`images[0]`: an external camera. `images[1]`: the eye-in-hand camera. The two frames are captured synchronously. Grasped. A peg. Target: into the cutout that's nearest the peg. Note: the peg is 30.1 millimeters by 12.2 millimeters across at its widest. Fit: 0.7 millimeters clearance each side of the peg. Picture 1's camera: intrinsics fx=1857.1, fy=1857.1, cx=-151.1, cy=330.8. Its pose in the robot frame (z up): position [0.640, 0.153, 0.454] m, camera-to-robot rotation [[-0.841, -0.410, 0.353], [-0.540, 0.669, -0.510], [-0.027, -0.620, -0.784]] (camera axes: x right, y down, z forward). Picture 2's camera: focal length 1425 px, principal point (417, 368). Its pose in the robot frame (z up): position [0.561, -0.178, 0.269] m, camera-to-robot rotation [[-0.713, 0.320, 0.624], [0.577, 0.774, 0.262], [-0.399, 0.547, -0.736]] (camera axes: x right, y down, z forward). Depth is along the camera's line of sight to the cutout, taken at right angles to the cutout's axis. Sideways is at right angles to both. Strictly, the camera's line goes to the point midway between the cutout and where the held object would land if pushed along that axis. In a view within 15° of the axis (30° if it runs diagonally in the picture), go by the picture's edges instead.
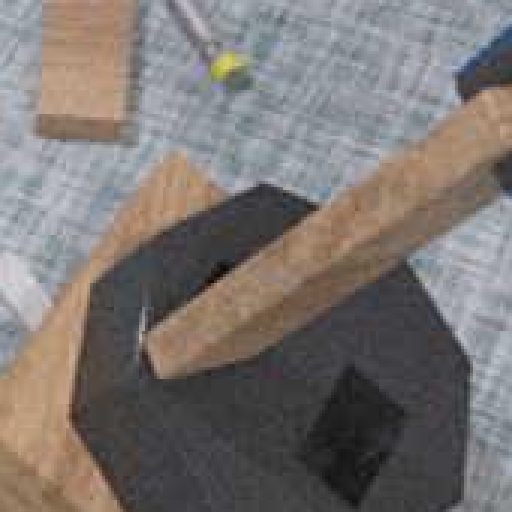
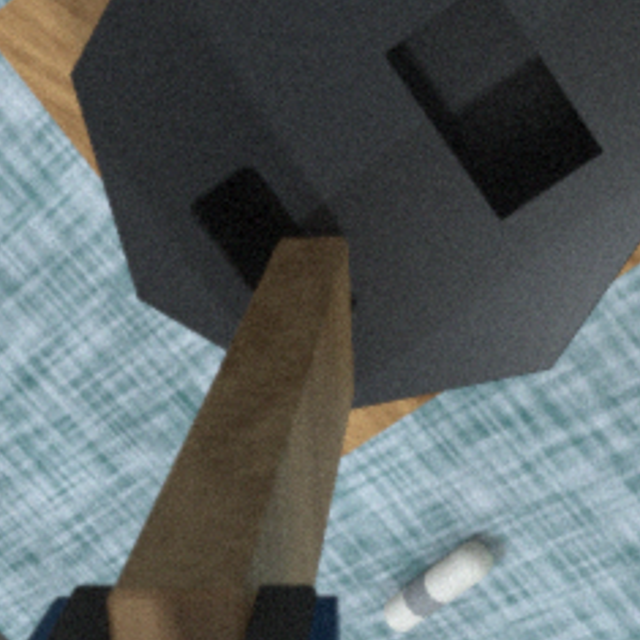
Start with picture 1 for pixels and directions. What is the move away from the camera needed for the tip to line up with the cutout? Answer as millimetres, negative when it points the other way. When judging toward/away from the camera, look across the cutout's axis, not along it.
+12.6

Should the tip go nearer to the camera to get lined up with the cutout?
no

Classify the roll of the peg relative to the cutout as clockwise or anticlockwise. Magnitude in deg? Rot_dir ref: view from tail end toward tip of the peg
clockwise, 34°

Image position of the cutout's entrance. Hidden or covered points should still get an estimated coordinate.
(216, 315)

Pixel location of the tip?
(197, 347)

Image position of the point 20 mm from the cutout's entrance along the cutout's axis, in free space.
(259, 285)

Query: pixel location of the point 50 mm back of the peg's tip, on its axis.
(313, 268)

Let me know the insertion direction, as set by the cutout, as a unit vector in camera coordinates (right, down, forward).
[-0.37, 0.36, 0.86]

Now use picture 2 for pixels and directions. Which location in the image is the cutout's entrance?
(274, 256)

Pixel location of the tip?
(317, 319)

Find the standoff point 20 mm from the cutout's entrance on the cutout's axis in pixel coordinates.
(259, 288)

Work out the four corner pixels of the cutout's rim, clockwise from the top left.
(189, 206), (250, 162), (357, 305), (296, 346)

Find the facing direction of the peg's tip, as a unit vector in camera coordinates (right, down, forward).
[0.03, -0.33, 0.94]

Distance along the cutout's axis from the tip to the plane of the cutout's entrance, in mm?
2.1 mm

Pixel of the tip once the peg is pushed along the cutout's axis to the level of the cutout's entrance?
(318, 315)

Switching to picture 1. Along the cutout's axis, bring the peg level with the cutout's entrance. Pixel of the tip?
(192, 350)

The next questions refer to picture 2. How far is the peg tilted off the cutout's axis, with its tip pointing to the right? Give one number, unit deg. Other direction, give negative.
0

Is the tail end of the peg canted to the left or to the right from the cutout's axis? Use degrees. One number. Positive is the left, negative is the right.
0

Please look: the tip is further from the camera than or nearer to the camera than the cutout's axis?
further

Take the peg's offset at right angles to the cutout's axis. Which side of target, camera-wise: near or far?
Far.
